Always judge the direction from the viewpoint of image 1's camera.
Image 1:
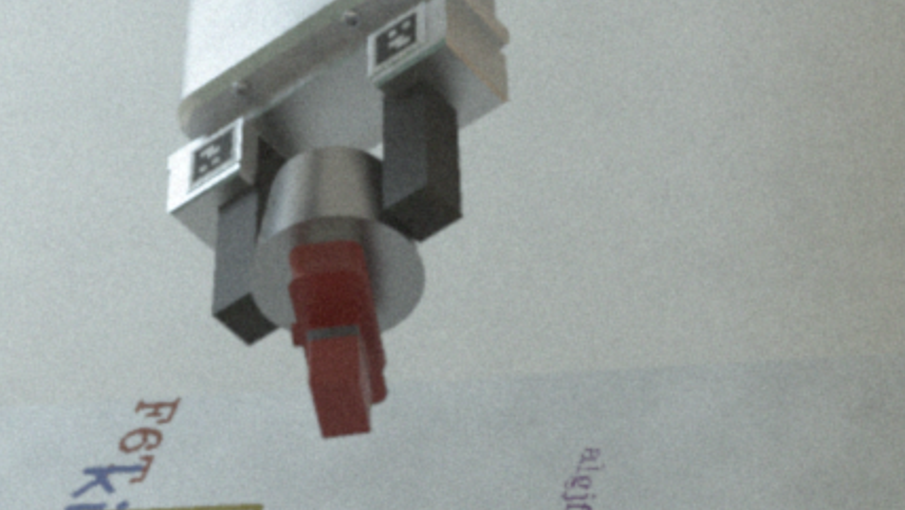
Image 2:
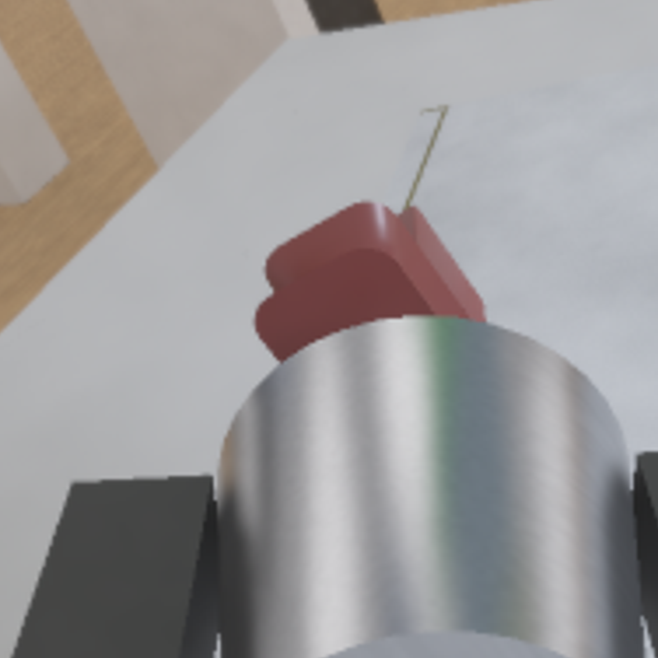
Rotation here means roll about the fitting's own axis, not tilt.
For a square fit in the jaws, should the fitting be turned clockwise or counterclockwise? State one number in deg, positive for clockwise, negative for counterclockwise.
-30
